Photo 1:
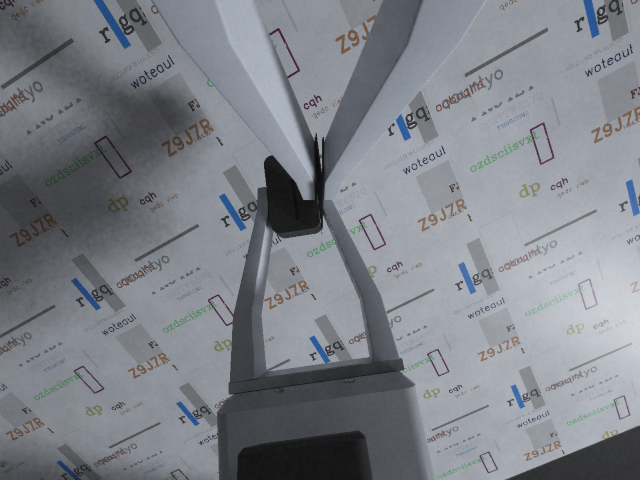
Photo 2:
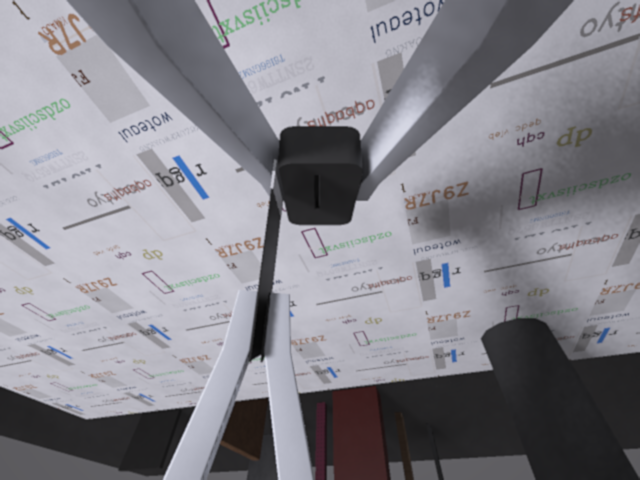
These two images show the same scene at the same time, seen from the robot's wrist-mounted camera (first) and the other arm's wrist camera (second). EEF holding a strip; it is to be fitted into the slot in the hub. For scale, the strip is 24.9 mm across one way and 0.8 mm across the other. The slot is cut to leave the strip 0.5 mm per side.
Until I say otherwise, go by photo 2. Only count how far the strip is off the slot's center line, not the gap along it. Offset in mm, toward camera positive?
11.7 mm
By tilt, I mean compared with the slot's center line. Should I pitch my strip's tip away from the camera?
Yes.
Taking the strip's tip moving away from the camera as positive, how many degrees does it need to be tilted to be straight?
5°
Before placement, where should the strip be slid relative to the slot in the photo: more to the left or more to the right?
It should be slid more to the right.
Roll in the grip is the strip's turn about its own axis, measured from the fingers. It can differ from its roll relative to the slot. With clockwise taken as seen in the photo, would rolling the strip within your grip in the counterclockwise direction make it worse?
Yes
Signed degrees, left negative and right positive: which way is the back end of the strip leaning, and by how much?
-4°
